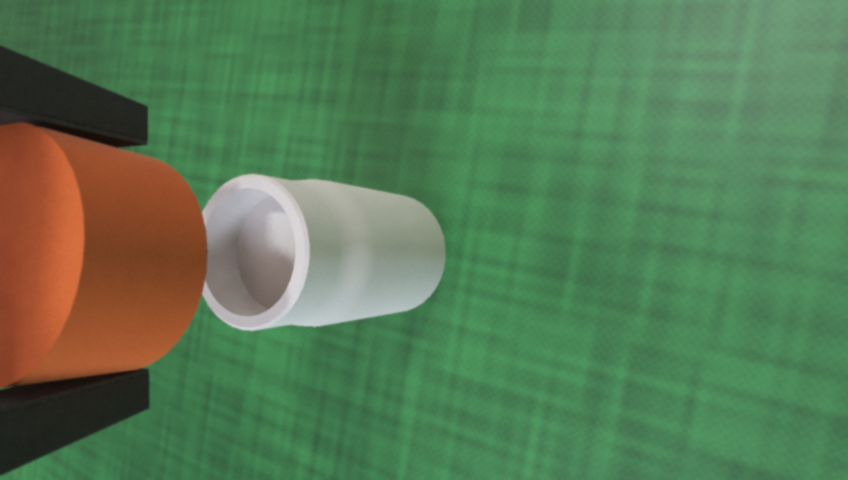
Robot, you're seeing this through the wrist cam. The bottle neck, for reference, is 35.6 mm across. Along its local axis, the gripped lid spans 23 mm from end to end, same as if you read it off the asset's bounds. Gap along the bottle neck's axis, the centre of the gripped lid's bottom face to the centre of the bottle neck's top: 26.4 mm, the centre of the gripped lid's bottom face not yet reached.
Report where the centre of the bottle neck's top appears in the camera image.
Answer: (245, 252)
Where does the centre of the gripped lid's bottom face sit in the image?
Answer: (126, 261)
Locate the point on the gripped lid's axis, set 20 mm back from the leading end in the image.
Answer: (12, 253)
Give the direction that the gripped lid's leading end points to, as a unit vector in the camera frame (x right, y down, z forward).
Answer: [0.39, 0.09, 0.91]
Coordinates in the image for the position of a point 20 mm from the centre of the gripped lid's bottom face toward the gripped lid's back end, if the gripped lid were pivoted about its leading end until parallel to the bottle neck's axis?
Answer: (6, 262)
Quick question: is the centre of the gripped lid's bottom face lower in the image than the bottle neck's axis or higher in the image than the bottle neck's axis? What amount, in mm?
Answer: Lower, 2 mm
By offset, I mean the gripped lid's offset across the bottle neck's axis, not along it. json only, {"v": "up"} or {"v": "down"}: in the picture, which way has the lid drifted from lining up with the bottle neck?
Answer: {"v": "down"}
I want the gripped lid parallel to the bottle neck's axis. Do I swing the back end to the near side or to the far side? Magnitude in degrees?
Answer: Far side, 4.4 degrees
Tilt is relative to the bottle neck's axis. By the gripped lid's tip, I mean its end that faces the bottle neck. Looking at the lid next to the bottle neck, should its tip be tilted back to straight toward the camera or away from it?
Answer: Its tip should be tilted back toward the camera.
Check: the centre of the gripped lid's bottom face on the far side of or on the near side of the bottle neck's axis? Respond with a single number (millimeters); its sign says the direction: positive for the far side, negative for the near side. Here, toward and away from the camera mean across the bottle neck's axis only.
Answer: 3
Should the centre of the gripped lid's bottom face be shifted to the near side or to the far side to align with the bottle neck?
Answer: Near side
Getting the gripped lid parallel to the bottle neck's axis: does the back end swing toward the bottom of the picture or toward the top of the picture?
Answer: Down
